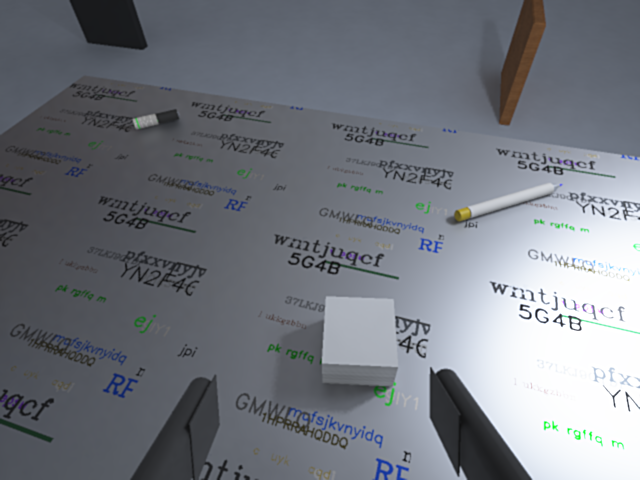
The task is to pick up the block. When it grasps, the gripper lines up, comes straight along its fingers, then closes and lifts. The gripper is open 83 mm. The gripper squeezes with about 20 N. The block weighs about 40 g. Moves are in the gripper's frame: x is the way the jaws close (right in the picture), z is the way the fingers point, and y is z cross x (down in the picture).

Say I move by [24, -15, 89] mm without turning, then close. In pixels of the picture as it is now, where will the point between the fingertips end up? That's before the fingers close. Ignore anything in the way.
[359, 294]

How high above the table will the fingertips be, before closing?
27 mm

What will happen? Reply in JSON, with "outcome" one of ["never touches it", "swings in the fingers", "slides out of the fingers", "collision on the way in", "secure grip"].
{"outcome": "secure grip"}

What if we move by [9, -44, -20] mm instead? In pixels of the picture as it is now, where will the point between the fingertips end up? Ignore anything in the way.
[348, 300]

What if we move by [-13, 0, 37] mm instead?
[295, 357]

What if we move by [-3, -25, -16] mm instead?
[313, 351]

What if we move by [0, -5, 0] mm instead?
[323, 383]

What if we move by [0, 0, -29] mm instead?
[325, 442]

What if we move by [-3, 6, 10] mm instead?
[316, 396]

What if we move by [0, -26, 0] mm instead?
[321, 332]
